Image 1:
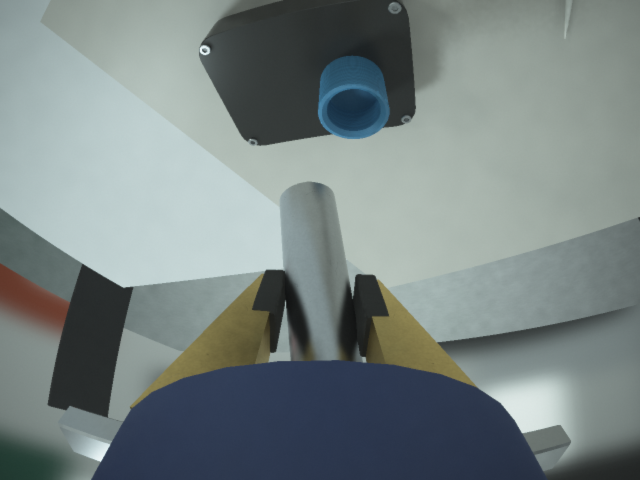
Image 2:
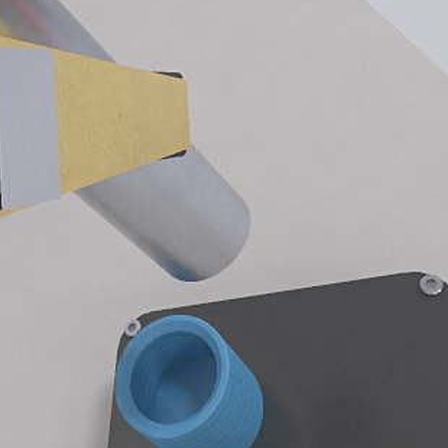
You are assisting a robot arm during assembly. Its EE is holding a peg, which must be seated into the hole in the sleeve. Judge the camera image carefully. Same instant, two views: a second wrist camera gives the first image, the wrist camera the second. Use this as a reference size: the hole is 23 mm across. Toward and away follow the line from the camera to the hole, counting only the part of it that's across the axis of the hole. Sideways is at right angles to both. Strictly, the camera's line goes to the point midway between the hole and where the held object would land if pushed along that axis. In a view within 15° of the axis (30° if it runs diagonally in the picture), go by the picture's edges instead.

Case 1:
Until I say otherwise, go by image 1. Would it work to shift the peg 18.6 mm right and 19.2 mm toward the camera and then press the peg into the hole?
No. Tilt the peg's tail end 9° left, pivoting on its tip. Then make that move, and guide it straight in.
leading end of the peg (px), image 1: (306, 196)
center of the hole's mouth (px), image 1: (353, 113)
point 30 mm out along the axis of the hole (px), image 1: (356, 164)
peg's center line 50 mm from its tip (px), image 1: (320, 314)
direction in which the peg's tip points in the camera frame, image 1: [-0.11, -0.84, 0.53]
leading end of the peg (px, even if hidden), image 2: (208, 238)
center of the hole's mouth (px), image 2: (169, 372)
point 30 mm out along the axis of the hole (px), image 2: (110, 316)
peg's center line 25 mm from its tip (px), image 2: (141, 174)
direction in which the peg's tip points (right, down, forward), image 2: [0.59, 0.58, 0.56]
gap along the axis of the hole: 30.6 mm
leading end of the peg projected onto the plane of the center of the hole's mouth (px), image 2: (256, 304)
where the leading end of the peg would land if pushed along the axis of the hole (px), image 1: (310, 145)

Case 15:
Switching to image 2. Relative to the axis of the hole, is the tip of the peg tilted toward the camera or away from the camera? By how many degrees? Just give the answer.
toward, 6°
